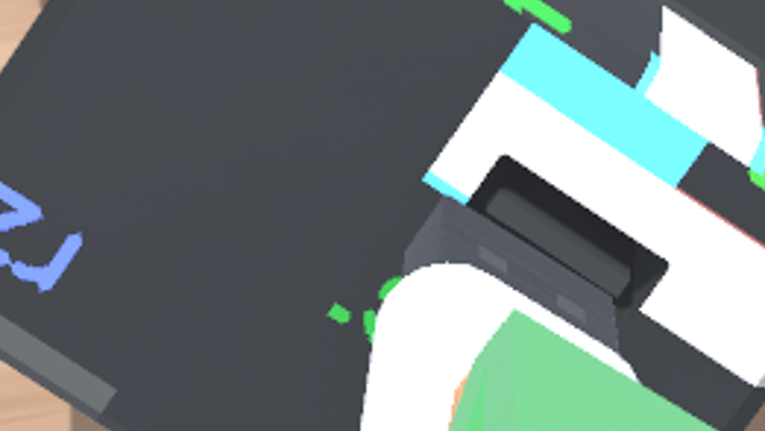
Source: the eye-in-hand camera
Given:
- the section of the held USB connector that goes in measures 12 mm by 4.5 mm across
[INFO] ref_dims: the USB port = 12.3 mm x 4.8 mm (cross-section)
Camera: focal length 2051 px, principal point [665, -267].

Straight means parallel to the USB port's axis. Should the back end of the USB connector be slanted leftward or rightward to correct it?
It should be slanted leftward.
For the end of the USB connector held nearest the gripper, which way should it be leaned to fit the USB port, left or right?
left
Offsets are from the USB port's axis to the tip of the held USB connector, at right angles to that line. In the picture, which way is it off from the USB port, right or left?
left
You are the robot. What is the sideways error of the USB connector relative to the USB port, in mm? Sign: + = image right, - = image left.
-2.9 mm
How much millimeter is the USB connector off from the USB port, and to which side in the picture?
2.9 mm to the left
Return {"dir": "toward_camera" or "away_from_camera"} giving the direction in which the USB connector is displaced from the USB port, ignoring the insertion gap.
{"dir": "away_from_camera"}
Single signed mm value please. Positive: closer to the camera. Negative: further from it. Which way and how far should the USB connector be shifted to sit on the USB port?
2.1
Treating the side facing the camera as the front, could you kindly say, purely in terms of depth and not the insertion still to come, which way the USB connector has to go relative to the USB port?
Toward the front
